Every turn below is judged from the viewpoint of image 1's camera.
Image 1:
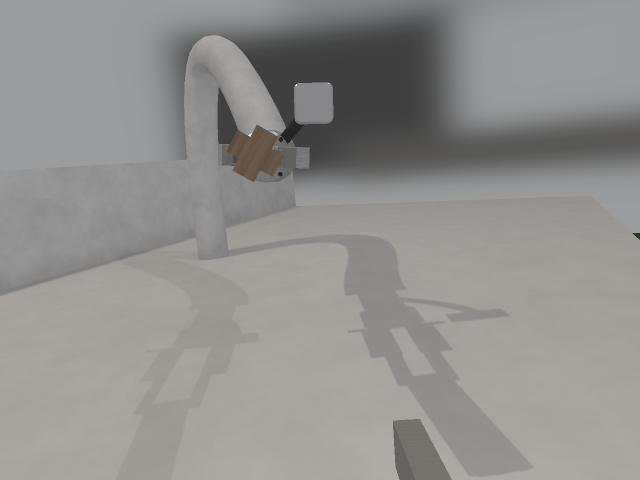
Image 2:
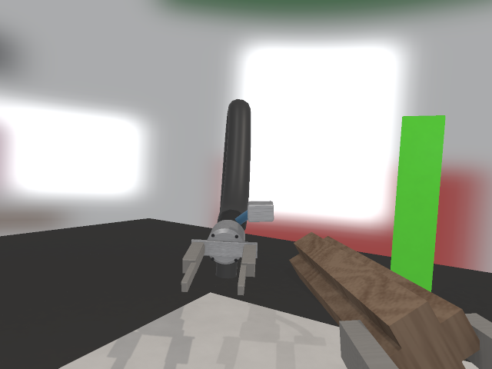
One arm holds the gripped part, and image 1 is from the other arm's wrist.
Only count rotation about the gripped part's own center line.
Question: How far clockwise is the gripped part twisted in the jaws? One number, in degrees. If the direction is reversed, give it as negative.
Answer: +27.1
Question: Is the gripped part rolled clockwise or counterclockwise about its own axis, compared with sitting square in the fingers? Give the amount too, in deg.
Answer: Clockwise, 27.1°
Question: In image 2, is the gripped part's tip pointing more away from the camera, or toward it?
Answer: Away
